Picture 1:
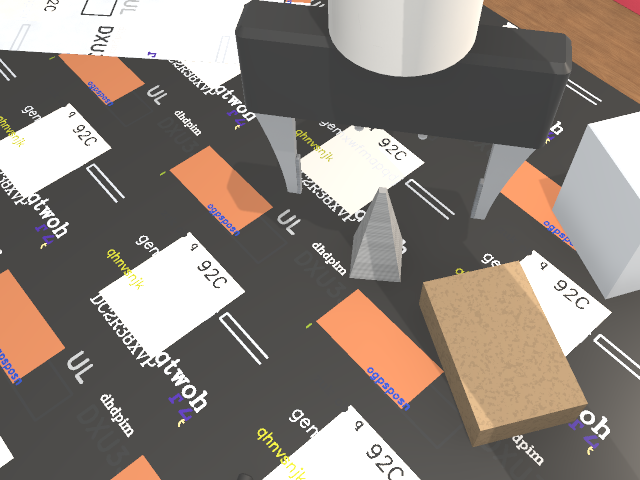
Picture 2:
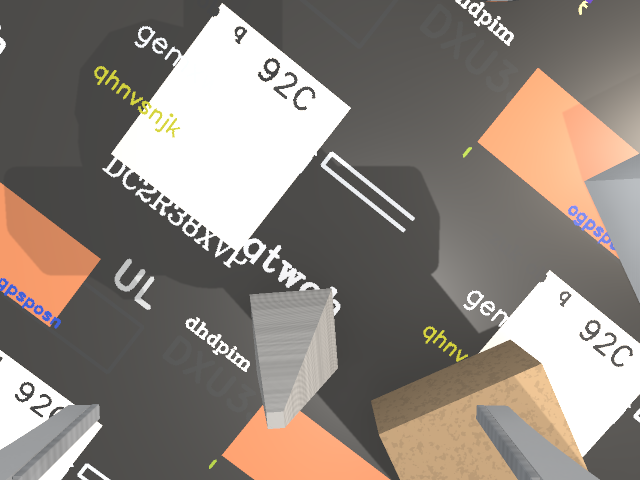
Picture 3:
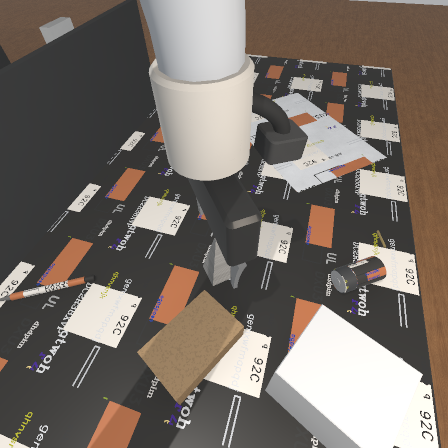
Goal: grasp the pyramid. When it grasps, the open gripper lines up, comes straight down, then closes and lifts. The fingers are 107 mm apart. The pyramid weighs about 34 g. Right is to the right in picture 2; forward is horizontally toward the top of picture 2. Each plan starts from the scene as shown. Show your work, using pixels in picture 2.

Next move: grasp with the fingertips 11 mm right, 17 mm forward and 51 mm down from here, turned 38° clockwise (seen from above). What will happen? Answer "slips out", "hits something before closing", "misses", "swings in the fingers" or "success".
Open fingertips: (216, 224) and (429, 390)
Their height above the table: 17 mm
Way in: a finger hits the sponge at (436, 409).
Answer: hits something before closing

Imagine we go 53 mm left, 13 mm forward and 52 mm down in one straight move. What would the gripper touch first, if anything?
Path of the gripper's tip: (287, 411) to (164, 317)
Height above the table: 68 mm to 16 mm
After 63 mm, a finger hits the pyramid at (321, 334).
Answer: The pyramid

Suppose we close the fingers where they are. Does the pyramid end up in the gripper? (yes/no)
Open fingertips: (100, 410) and (475, 411)
Their height above the table: 68 mm
Way in: clear.
The fingers overlap it by 10 mm from their tips.
Width at the pads: 7 mm
Once gripped, the pads press on it about 10° from head-on.
Weight: about 34 g
Center of mass: (290, 348), 3 mm horizontally from the middle of where it's gripped
The pads can hold that.
Answer: yes
